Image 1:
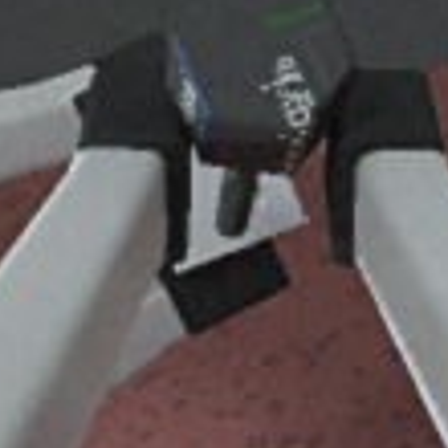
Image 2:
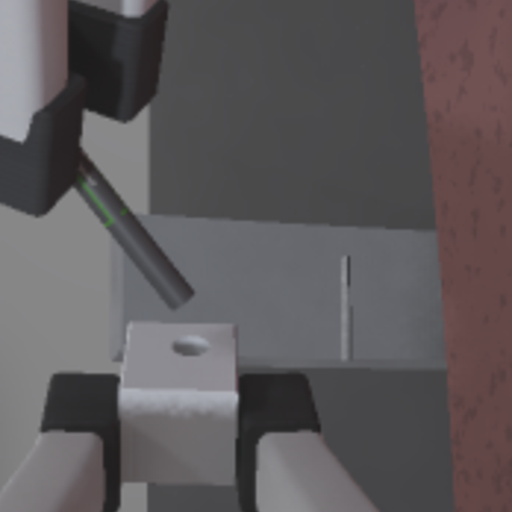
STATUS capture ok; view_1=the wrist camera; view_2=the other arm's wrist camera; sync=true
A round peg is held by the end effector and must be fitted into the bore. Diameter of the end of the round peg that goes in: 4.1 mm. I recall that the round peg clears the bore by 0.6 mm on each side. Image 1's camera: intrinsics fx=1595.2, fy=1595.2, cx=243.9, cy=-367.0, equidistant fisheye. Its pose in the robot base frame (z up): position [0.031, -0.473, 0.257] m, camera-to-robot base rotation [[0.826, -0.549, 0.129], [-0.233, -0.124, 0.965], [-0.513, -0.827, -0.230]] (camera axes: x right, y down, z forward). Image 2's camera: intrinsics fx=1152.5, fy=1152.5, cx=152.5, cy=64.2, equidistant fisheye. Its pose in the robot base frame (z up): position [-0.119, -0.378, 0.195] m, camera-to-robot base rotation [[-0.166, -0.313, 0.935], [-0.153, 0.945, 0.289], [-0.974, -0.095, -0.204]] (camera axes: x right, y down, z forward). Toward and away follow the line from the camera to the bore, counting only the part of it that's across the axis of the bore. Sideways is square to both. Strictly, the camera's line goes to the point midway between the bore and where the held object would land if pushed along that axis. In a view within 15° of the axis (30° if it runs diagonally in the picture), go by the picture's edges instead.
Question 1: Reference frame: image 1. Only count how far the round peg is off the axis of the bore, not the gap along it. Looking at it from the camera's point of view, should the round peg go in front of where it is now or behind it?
behind
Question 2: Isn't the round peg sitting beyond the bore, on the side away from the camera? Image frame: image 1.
No
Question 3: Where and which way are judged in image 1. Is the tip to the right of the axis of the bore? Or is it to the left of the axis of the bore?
left
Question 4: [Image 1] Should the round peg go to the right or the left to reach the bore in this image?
The right
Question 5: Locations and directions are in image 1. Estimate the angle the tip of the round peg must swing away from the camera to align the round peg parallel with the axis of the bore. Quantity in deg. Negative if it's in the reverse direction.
-39
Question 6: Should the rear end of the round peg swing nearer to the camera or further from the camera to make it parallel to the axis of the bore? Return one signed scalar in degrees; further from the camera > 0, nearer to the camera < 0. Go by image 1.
39
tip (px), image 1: (231, 223)
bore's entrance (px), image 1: (243, 198)
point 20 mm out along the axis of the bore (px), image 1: (269, 254)
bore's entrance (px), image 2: (190, 346)
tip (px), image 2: (183, 301)
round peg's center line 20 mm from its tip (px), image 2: (92, 186)
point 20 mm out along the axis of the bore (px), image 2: (192, 220)
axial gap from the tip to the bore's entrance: 8.9 mm
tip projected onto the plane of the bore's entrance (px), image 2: (182, 356)
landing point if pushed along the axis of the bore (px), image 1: (221, 199)
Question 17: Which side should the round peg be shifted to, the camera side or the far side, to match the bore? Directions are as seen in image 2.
The far side, 2.6 mm.
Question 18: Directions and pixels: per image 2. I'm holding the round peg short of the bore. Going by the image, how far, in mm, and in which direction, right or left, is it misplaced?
1.1 mm, left
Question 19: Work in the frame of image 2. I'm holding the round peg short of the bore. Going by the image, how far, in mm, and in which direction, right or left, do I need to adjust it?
1.1 mm, right
